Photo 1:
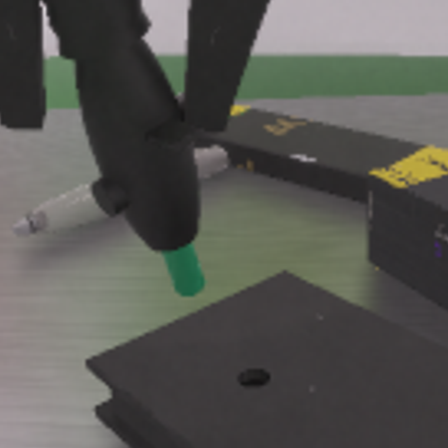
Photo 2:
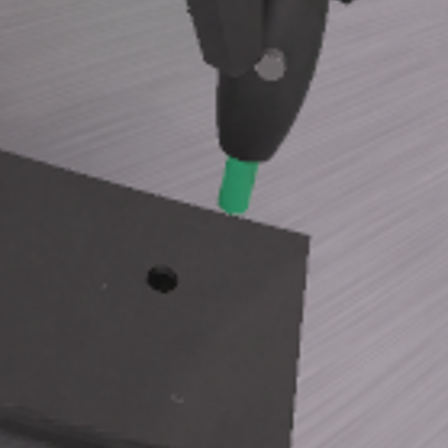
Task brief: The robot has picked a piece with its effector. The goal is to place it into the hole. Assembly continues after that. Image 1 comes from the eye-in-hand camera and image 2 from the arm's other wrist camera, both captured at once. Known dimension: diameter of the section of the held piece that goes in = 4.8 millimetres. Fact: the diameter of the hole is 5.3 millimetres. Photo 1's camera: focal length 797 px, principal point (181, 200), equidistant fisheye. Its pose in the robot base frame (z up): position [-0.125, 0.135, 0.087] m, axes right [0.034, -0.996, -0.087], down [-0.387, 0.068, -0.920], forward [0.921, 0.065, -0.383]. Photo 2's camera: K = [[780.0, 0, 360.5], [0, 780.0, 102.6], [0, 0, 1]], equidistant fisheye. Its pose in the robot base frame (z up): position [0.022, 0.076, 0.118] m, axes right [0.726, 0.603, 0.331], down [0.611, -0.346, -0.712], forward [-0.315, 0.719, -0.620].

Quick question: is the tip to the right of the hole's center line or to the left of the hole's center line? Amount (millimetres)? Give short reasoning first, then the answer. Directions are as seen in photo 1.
Tip at (190, 286), hole at (253, 378)
Gap along the axis ≈ 15.9 mm
Pushed straight in, it lands at (198, 371)
Its miss has a component of 54.8 px to the left
Scale that way ≈ 6.25 px/mm
Offset = 54.8 / 6.25 = 8.8 mm
So: left, 8.8 mm
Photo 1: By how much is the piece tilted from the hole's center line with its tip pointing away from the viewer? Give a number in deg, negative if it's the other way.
+12
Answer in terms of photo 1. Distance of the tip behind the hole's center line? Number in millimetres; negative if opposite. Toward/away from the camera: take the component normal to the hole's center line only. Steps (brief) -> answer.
Photo 1: tip at (190, 286), hole at (253, 378)
Photo 2: tip at (232, 205), hole at (162, 278)
Let g be the gap along the axis, d the offset away from photo 1's camera, and s the offset to the right in photo 1
s ≈ -8.8 mm
In photo 1 it looks 14.4 mm out along the axis: 0.81 g + 0.58 d + 0.02 s = 14.4
In photo 2 it looks 13.5 mm out along the axis: 0.57 g - 0.48 d - 0.67 s = 13.5
Solving: g = 15.9 mm, d = 3.0 mm
So: +3.0
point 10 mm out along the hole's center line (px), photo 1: (251, 324)
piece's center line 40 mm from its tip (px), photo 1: (109, 51)
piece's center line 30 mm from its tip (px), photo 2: (277, 24)
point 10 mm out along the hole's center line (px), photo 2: (171, 242)
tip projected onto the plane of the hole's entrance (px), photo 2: (212, 264)
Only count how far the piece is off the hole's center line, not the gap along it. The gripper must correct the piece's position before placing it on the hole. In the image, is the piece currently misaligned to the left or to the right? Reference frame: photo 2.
To the right
